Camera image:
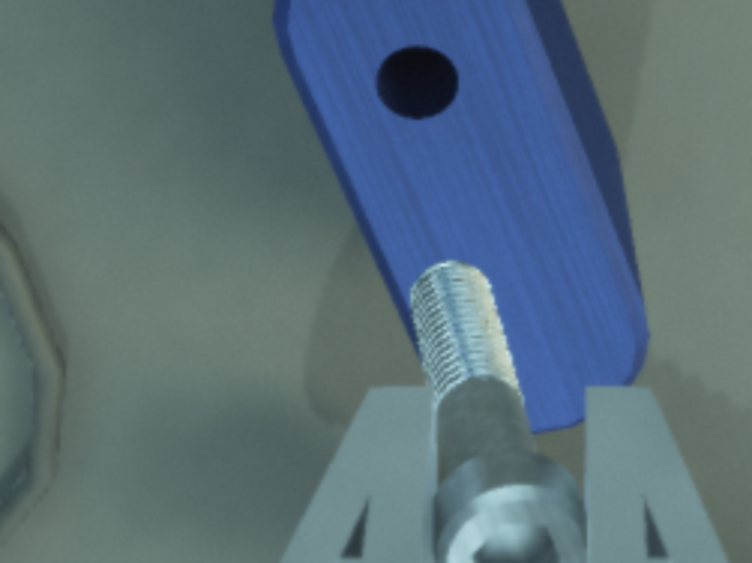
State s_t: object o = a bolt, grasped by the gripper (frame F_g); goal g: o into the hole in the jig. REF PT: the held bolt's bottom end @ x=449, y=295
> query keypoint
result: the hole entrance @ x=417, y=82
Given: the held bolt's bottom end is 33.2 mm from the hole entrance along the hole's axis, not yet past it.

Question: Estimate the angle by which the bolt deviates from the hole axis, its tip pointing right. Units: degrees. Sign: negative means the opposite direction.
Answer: -7
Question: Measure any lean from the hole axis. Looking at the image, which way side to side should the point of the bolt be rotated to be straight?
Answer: Right
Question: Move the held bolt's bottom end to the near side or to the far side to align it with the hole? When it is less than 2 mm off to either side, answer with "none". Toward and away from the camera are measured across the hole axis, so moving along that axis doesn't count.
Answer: none
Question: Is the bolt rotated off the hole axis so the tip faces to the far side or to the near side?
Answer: far side
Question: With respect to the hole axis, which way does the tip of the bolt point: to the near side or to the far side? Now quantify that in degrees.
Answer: 3° to the far side
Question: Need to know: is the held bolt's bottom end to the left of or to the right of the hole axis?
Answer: right
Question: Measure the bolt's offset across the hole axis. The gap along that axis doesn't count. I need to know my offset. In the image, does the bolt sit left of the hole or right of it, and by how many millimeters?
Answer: Right of it, 2.5 mm
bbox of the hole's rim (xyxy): [375, 45, 458, 119]
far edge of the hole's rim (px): x=417, y=119
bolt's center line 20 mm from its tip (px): x=490, y=455
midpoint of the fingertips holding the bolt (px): x=511, y=470
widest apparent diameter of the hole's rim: 83 px
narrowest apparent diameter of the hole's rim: 73 px
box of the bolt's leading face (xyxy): [409, 260, 489, 330]
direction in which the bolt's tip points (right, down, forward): [-0.17, -0.39, 0.90]
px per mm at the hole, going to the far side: 10.4
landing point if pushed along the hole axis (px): x=445, y=83
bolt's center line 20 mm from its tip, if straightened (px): x=453, y=470
